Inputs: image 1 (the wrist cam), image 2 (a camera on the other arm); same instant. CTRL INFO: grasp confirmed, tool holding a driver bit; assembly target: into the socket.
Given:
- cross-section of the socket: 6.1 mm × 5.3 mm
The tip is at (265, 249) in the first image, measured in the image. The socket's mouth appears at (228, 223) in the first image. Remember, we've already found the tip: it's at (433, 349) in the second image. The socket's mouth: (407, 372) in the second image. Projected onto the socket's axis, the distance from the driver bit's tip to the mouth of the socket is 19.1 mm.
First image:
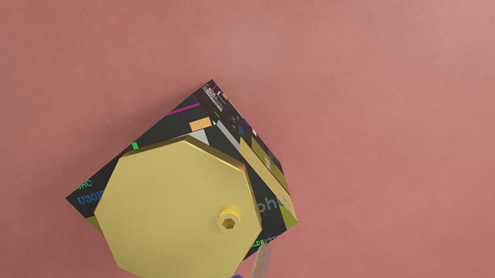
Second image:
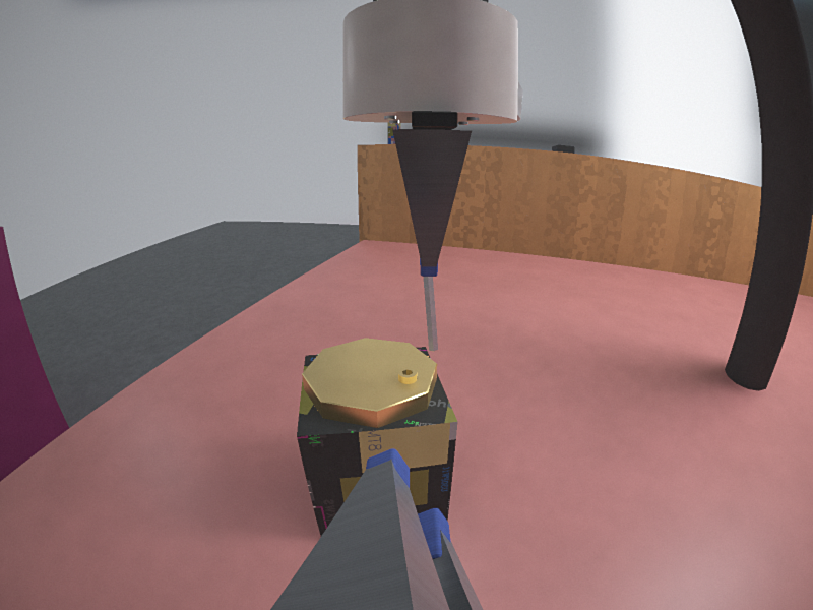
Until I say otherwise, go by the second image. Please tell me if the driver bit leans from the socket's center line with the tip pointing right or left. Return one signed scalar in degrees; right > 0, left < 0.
5

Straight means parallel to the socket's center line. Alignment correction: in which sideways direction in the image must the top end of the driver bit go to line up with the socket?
Right

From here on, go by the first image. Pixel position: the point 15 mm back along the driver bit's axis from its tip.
(260, 268)

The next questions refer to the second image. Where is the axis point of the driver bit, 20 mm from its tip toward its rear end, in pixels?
(430, 311)

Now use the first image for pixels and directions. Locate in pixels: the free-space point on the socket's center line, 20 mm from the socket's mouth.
(226, 248)

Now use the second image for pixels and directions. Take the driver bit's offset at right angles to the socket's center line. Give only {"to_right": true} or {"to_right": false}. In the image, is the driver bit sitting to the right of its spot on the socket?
{"to_right": true}

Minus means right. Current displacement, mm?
-13.6 mm

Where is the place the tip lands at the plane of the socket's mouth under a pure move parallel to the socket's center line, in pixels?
(432, 380)

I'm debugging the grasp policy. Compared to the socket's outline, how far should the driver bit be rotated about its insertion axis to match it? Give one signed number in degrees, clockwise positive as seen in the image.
-10°

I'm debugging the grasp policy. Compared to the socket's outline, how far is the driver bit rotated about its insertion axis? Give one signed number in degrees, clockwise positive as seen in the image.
10°

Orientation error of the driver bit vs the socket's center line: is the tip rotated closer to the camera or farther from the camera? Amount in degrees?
11° closer

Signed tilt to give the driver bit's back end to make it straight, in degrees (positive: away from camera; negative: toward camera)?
-11°

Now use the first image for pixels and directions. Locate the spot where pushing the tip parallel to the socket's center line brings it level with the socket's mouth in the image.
(262, 225)

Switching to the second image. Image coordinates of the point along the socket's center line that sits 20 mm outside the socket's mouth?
(407, 340)

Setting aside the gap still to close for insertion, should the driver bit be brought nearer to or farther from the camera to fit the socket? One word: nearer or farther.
farther

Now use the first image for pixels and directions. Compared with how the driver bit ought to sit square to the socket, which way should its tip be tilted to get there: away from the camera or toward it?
Toward it

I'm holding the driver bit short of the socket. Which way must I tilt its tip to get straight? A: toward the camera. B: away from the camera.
A

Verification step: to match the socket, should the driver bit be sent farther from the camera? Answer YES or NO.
NO

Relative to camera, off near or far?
Far
